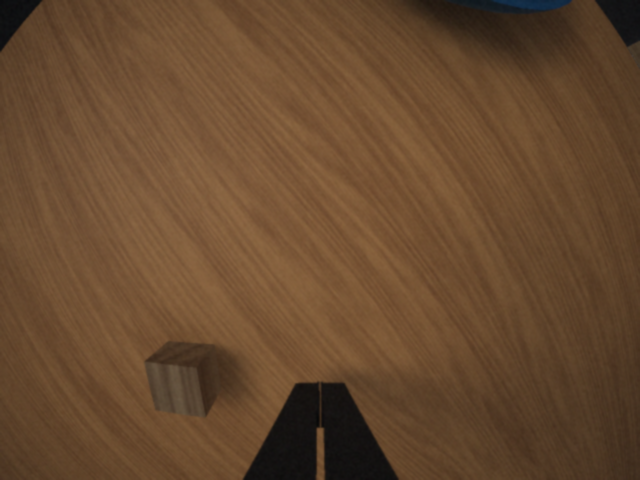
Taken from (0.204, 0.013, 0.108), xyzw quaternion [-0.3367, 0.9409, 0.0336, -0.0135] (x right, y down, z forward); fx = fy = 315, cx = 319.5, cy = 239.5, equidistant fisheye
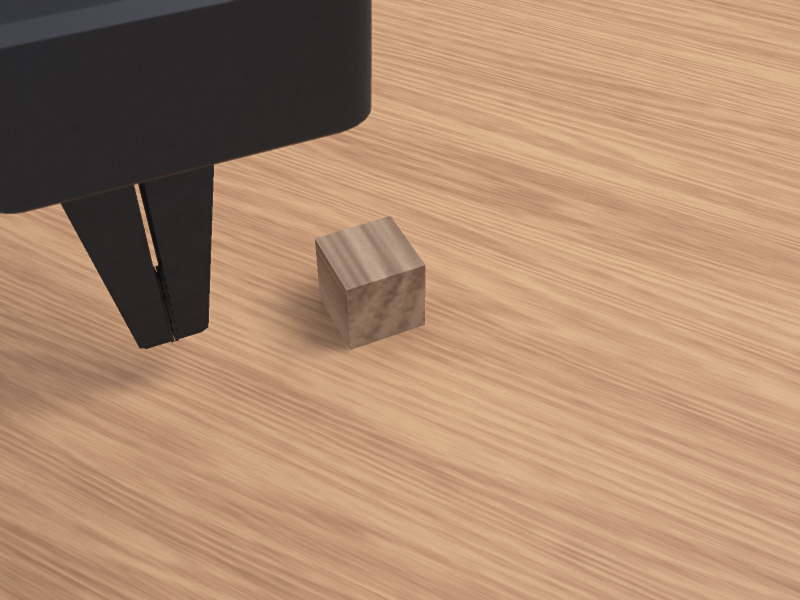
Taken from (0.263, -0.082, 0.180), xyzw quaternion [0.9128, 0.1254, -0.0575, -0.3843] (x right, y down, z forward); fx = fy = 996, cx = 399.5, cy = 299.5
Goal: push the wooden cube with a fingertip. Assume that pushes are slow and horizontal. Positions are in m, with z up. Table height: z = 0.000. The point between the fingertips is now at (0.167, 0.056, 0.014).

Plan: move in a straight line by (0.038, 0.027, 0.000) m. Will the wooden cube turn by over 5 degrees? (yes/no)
yes

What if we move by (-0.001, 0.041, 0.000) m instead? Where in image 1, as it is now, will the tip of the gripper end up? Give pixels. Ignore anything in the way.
(254, 453)
